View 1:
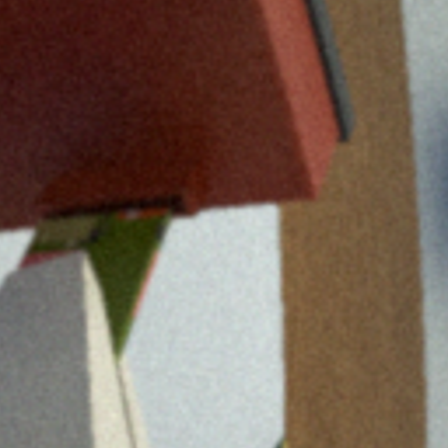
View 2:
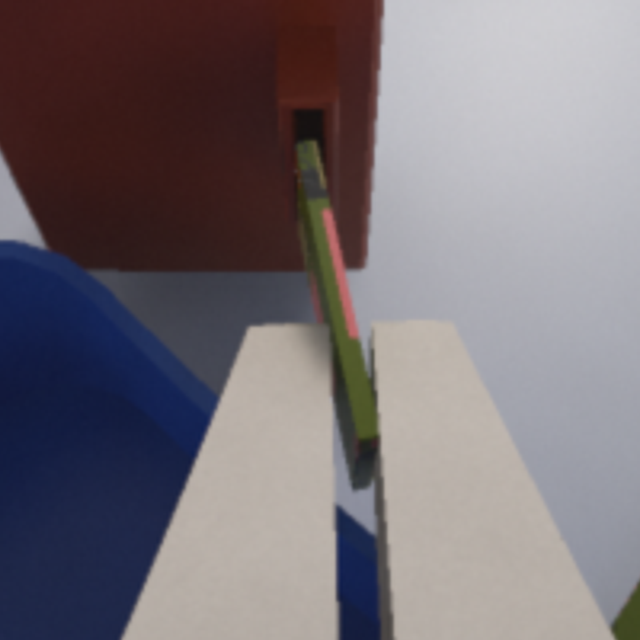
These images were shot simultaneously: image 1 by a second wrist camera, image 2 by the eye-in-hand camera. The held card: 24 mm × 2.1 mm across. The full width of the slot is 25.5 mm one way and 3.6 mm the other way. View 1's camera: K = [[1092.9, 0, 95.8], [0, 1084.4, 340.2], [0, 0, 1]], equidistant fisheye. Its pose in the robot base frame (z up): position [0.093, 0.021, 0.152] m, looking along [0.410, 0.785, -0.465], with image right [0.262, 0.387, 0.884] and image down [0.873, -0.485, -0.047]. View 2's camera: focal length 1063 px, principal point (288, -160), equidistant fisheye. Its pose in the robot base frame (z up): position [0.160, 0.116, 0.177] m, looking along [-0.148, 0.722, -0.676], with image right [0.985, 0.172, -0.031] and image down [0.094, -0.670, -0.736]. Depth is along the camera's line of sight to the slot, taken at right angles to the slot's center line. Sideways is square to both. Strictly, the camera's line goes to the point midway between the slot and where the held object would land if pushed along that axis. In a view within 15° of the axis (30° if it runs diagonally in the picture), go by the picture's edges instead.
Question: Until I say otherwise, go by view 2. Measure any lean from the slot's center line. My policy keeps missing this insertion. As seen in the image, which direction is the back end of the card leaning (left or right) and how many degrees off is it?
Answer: Right, 10 degrees

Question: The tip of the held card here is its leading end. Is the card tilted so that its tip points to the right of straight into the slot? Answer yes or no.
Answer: no

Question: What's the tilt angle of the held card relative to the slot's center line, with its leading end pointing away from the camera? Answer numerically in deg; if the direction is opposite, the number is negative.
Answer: -1

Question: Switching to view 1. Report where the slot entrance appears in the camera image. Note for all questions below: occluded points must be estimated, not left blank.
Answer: (112, 211)

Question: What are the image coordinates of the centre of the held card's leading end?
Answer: (104, 219)

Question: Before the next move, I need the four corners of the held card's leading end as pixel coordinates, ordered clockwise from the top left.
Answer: (39, 220), (168, 208), (172, 217), (44, 229)

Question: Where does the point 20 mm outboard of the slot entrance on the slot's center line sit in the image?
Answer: (70, 281)

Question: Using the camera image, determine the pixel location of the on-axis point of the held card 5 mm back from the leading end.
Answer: (95, 240)

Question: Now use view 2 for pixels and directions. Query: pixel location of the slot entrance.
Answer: (309, 169)

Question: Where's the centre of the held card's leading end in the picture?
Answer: (306, 193)

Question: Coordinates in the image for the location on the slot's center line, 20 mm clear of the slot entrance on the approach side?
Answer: (312, 333)

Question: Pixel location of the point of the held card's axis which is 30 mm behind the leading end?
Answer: (361, 448)

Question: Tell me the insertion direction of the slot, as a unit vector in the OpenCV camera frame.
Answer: [0.00, -0.68, 0.74]

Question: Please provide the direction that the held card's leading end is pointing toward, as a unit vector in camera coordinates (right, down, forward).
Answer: [-0.17, -0.68, 0.72]

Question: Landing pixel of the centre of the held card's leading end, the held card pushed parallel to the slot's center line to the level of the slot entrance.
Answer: (306, 170)

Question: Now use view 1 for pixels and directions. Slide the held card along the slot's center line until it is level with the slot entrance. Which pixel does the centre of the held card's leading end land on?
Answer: (110, 209)

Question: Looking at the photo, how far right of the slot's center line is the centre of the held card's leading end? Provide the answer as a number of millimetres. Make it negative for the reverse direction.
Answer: -1

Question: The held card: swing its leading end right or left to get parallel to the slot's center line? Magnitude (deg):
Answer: Right, 6°

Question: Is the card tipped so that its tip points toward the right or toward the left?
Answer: Its tip points toward the left.
